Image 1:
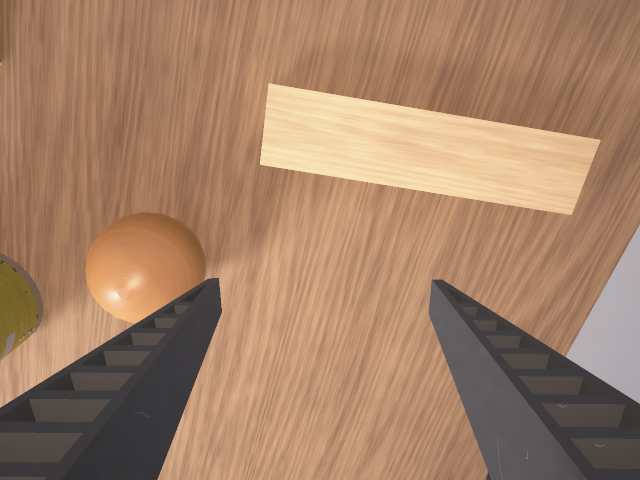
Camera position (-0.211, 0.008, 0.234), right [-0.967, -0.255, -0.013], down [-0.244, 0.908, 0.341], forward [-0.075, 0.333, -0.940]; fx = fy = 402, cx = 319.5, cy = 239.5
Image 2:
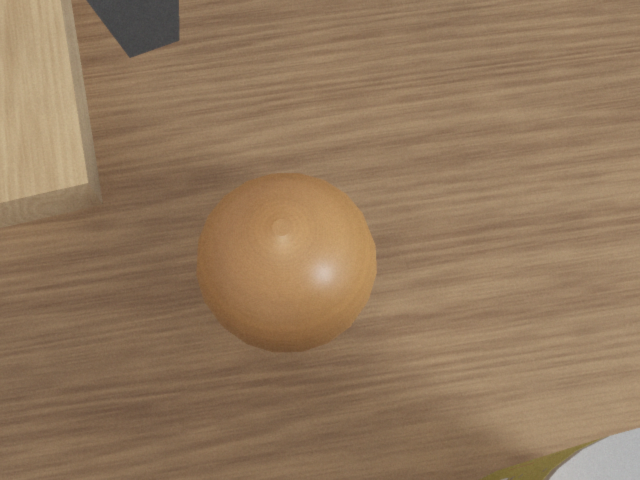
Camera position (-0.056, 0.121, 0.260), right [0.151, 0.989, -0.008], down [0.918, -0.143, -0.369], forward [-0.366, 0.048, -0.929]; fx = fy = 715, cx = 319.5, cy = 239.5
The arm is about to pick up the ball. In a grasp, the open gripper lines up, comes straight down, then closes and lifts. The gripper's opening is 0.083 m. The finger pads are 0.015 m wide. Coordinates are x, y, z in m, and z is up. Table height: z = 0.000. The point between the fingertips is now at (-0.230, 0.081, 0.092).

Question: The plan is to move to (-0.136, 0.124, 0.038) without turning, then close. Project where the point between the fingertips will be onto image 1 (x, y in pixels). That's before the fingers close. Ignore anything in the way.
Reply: (136, 277)

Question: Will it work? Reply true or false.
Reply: true

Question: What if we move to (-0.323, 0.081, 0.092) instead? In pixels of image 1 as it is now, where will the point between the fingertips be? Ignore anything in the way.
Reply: (541, 348)

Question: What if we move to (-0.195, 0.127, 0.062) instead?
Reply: (232, 330)
